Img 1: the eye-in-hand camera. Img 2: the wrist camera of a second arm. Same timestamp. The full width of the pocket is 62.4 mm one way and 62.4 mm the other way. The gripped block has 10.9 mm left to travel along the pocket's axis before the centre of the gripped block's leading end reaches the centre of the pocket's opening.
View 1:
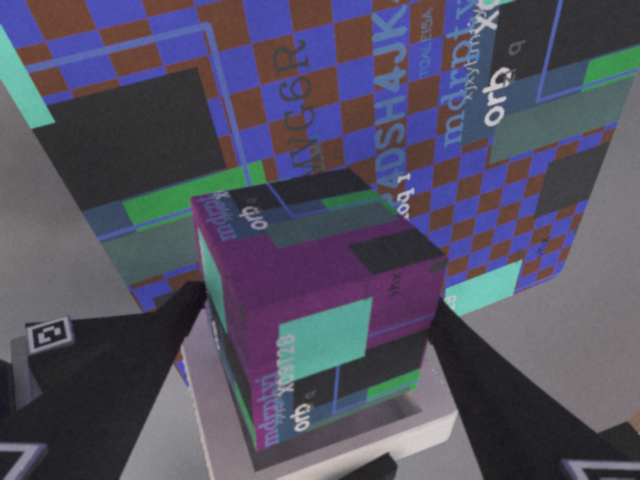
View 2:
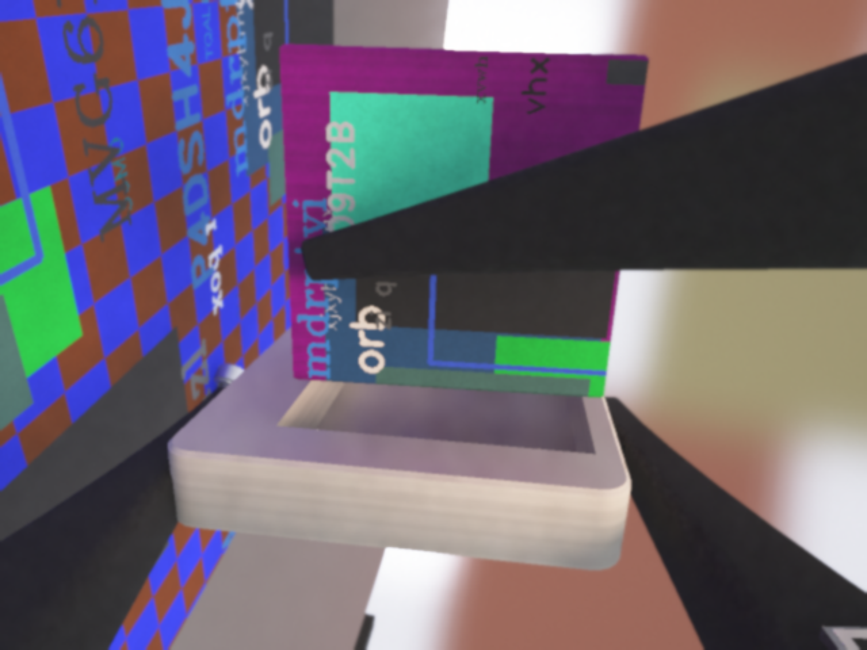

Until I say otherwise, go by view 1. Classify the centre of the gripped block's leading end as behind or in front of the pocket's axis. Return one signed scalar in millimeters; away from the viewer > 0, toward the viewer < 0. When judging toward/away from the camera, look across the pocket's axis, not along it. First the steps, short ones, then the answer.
View 1: leading end at [305, 355], pocket at [310, 371]
View 2: leading end at [453, 338], pocket at [447, 378]
Let g be the gap along the axis, d the offset away from view 1's camera, and s the offset to the right in view 1
s ≈ -2.0 mm
In view 1 it looks 5.4 mm out along the axis: 0.63 g + 0.77 d + 0.01 s = 5.4
In view 2 it looks 9.0 mm out along the axis: 0.92 g + 0.18 d + 0.34 s = 9.0
Solving: g = 10.9 mm, d = -1.9 mm
So: -1.9
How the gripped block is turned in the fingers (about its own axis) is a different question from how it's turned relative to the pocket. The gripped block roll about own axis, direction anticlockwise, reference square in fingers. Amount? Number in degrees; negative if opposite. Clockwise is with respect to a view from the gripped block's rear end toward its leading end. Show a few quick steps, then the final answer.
Across its leading end, its midline runs from [230, 380] to [372, 333]
Square in the fingers, that would run from [228, 353] to [382, 358]
So it's rolled about 26° anticlockwise
So: 26
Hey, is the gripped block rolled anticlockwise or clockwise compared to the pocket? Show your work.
Across its leading end, its midline runs from [230, 380] to [372, 333]
Matched to the pocket, that would run from [229, 377] to [374, 336]
So it's rolled about 3° anticlockwise
So: Anticlockwise
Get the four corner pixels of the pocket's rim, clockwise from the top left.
[212, 336], [349, 301], [422, 411], [254, 472]
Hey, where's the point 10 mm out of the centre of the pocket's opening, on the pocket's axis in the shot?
[311, 353]
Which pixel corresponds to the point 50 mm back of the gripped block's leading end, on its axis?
[309, 246]
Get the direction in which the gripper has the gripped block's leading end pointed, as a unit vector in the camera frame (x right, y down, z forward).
[-0.04, 0.80, 0.59]
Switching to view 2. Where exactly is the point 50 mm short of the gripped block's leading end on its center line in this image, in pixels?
[463, 107]
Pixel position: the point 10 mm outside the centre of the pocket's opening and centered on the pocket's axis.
[449, 338]
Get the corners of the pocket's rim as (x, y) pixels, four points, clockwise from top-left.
[351, 328], [569, 344], [596, 454], [276, 425]
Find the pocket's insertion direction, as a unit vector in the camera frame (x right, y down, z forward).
[-0.03, 0.94, 0.33]
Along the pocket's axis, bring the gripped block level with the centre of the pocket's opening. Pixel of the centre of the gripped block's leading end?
[450, 382]
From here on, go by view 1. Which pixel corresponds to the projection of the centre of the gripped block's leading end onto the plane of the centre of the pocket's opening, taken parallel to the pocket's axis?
[305, 375]
